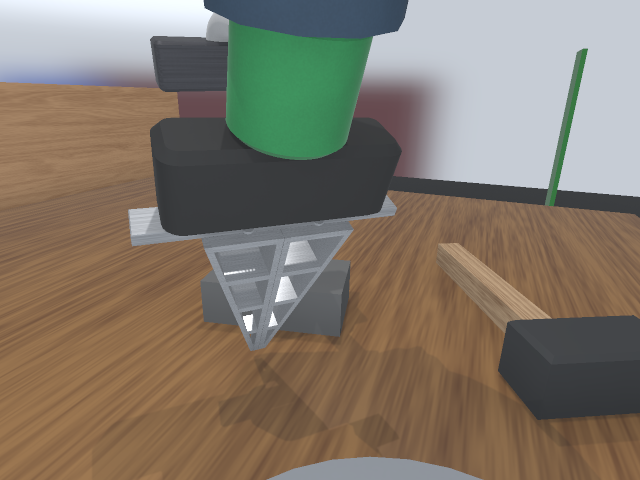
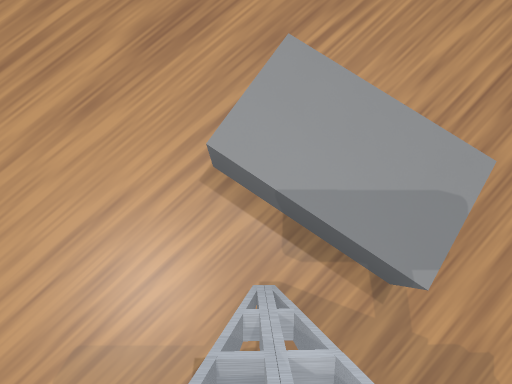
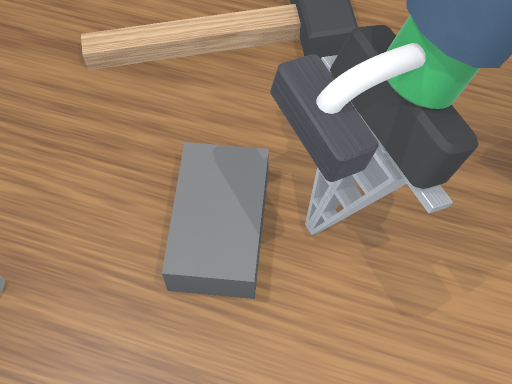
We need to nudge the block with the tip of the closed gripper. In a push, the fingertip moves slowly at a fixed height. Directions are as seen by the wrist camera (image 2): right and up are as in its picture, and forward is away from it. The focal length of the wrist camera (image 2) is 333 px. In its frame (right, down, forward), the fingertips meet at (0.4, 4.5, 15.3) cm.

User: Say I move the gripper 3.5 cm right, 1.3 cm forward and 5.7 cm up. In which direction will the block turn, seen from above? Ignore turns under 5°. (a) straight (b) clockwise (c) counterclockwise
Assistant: a
